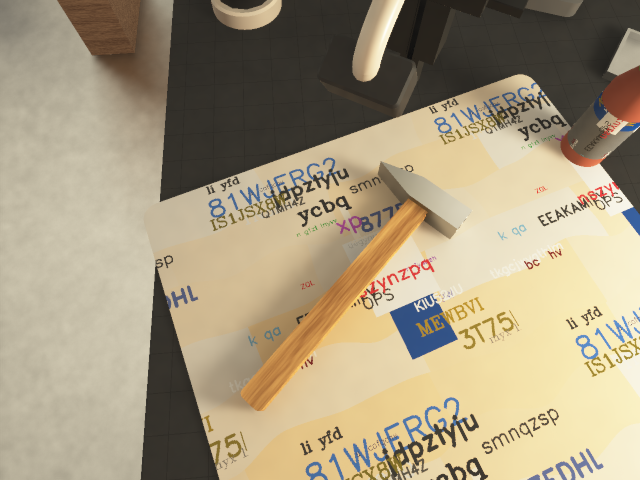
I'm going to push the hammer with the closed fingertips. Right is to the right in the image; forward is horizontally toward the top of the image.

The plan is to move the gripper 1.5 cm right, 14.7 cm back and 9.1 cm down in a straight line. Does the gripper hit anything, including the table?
No.
